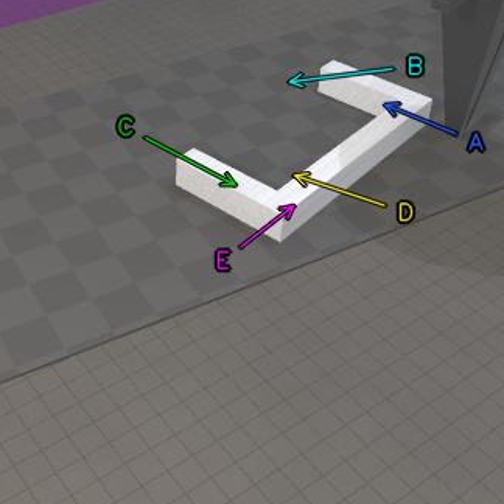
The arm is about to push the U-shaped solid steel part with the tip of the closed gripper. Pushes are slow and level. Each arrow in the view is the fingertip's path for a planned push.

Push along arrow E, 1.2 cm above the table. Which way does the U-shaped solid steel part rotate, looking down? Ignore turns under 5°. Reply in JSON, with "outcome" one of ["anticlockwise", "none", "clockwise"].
{"outcome": "none"}
